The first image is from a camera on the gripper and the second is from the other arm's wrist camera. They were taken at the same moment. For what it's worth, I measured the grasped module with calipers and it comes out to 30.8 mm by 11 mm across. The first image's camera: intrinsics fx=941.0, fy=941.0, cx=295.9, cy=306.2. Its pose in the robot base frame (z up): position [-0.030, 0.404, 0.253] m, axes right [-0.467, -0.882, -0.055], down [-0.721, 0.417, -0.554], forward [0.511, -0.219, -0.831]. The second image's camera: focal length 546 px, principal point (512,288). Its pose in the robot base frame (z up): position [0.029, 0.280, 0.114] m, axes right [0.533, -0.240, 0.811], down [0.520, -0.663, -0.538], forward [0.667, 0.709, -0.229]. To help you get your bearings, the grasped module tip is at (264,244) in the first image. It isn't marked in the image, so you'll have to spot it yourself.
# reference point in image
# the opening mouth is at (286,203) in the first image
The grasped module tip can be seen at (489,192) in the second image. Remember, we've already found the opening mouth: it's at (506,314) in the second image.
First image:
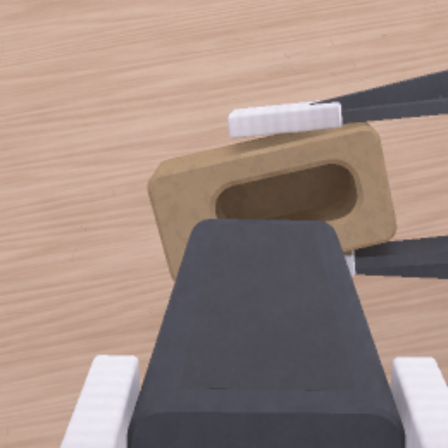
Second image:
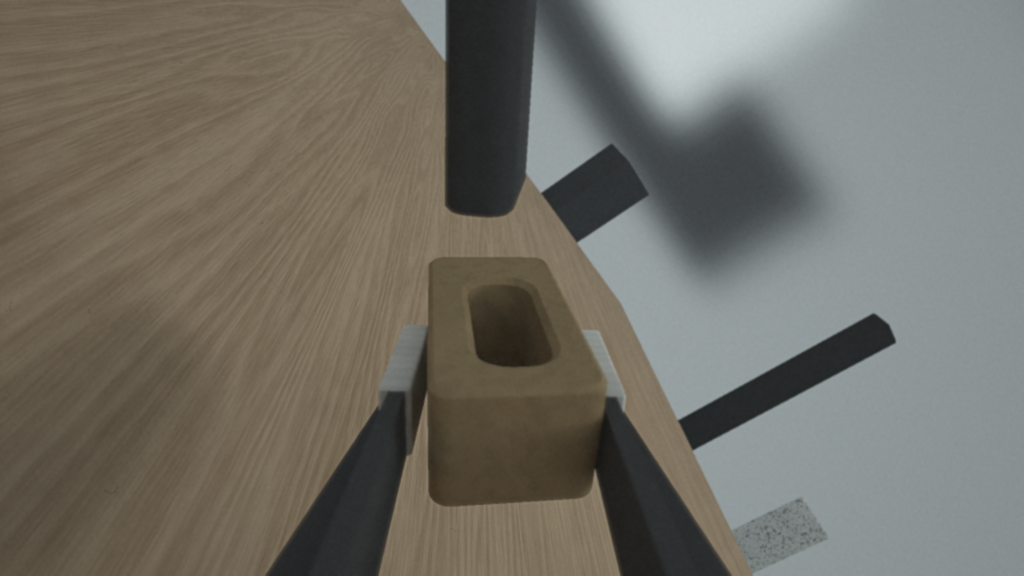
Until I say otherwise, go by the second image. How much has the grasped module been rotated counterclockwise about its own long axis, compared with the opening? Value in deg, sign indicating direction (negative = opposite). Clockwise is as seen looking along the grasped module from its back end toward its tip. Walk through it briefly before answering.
Across its tip, its midline runs from (462,190) to (516,195)
Matched to the opening, that would run from (462,192) to (516,193)
So it's rolled about 14° clockwise
Answer: -14

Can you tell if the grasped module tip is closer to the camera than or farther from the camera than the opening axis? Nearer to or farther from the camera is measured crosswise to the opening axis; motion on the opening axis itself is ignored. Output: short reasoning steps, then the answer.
Tip at (489,192), opening at (506,314)
Gap along the axis ≈ 21.3 mm
Pushed straight in, it lands at (485,300)
Its miss has a component of 13.3 px farther from the camera
Scale that way ≈ 2.36 px/mm
Offset = 13.3 / 2.36 = 5.6 mm
Answer: Farther

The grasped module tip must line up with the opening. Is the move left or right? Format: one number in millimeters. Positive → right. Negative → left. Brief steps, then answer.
Tip at (489,192), opening at (506,314)
Gap along the axis ≈ 21.3 mm
Pushed straight in, it lands at (485,300)
Its miss has a component of 21.8 px left
Scale that way ≈ 5.29 px/mm
Offset = 21.8 / 5.29 = 4.1 mm
Answer: 4.1

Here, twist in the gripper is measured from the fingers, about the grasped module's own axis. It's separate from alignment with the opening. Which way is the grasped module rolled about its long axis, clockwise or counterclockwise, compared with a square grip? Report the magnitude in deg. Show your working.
Across its tip, its midline runs from (462,190) to (516,195)
Square in the fingers, that would run from (462,190) to (516,195)
So it's rolled about 0°
Answer: 0°
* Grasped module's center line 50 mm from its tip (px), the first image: (265,319)
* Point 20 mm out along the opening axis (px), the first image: (289,221)
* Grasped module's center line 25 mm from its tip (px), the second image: (495,38)
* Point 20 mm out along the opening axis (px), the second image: (512,210)
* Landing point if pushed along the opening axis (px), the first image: (263,223)
